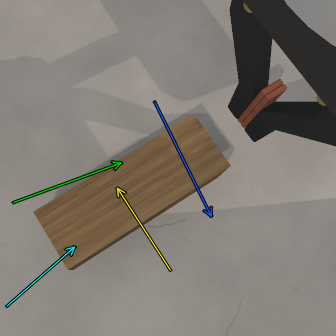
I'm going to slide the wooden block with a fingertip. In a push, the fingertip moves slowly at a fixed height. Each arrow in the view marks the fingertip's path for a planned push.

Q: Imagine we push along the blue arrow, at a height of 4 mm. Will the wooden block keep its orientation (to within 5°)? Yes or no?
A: No
